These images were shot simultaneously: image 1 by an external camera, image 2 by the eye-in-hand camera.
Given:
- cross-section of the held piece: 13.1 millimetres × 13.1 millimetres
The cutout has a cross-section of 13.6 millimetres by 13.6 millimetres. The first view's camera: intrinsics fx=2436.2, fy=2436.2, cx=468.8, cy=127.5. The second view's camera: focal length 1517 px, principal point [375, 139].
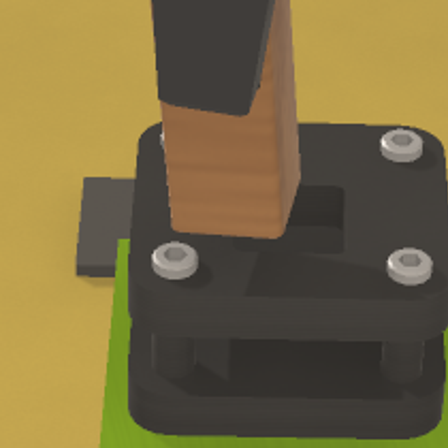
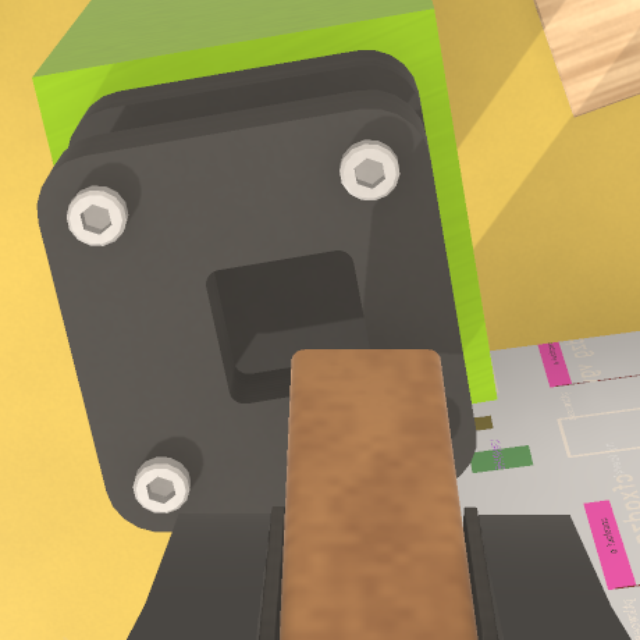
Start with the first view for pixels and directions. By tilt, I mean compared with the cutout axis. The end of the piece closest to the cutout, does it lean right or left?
It leans right.
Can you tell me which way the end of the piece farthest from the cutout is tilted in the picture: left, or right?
Left
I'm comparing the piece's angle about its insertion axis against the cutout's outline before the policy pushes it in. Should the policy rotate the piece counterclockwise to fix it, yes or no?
Yes.
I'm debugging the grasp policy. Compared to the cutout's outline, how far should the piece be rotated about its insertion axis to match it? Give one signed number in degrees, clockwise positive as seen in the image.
-10°
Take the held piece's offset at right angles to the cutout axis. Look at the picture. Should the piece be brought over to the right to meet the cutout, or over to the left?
right
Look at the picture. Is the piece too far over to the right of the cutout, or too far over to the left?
left
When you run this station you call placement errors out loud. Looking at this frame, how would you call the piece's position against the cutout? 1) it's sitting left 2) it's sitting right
1
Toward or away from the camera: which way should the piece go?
Away from the camera
